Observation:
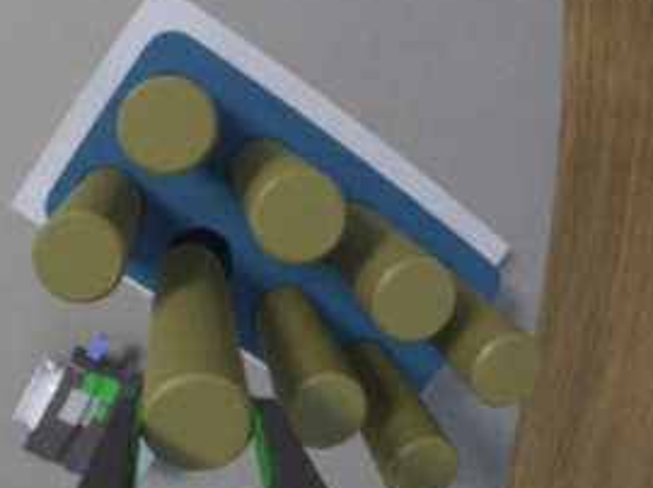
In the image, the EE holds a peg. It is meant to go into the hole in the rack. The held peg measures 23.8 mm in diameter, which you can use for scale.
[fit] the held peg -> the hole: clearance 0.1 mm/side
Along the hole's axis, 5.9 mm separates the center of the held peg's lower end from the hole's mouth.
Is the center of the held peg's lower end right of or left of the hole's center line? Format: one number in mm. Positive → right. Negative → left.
-4

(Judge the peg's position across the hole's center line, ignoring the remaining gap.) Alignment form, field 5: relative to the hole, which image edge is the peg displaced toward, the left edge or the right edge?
Left edge

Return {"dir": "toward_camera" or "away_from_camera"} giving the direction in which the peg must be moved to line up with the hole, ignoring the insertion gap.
{"dir": "toward_camera"}

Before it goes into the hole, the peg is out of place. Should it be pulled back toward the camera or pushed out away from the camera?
Pulled back

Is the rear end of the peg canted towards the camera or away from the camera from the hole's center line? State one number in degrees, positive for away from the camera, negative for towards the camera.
0

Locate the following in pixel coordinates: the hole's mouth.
[200, 261]

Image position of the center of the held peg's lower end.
[189, 275]

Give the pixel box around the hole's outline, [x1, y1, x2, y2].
[166, 228, 233, 293]

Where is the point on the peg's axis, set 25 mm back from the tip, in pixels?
[191, 299]

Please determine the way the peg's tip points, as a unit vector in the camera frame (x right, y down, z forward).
[-0.01, -0.27, 0.96]

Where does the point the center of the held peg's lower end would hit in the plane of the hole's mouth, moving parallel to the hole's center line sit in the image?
[189, 270]

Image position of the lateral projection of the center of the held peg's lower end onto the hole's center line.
[200, 266]
